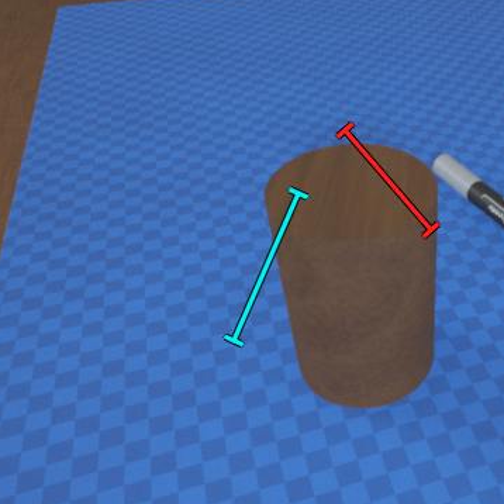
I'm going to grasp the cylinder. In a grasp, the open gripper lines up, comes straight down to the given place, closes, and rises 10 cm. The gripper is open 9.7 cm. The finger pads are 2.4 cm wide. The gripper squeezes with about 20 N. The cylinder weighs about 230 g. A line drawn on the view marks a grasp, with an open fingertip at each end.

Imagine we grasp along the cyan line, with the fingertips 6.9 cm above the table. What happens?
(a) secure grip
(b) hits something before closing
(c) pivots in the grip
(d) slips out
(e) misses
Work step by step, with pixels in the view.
Open fingertips: (233, 340) and (298, 193)
Way in: clear.
The fingers overlap it by 3.2 cm from their tips.
They meet a corner or a slope.
That's too steep for friction to hold.
Answer: d
